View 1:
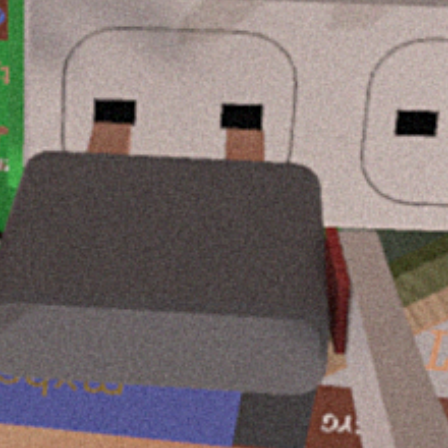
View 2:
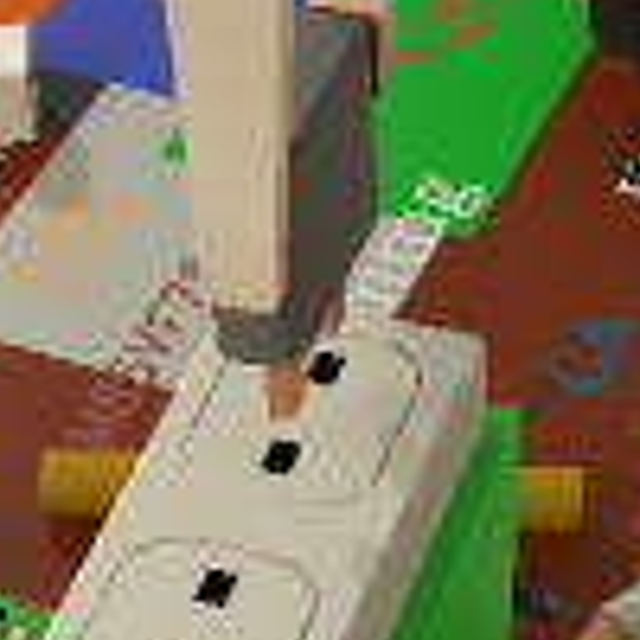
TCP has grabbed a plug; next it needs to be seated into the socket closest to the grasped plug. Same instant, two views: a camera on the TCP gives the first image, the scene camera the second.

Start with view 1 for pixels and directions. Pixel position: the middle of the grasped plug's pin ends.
(178, 135)
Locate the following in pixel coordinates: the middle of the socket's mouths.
(178, 114)
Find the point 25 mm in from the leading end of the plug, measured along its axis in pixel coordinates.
(166, 228)
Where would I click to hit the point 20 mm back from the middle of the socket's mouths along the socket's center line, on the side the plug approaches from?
(179, 171)
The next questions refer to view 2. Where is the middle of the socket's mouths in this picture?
(303, 412)
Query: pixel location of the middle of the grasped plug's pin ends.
(309, 367)
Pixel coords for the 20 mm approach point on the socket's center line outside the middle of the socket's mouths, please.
(301, 316)
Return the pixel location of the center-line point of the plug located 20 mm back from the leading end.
(298, 261)
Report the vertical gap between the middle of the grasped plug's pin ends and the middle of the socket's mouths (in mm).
9.8
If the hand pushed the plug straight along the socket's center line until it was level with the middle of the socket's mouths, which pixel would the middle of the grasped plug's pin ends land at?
(310, 413)
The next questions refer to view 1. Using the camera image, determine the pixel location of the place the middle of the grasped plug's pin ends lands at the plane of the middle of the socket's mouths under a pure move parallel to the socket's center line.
(178, 109)
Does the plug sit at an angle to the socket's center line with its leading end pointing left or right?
Right
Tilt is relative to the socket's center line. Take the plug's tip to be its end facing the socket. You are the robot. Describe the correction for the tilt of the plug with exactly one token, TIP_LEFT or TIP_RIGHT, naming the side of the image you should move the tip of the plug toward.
TIP_LEFT
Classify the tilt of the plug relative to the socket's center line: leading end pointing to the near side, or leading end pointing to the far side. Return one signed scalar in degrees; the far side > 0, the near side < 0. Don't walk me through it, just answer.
-5
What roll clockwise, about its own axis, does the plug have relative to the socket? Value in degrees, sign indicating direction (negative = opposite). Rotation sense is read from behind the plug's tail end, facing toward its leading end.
-2
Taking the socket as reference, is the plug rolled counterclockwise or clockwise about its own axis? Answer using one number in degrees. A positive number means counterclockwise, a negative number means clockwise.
+2
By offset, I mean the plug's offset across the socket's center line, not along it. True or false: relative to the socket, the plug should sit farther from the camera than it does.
True
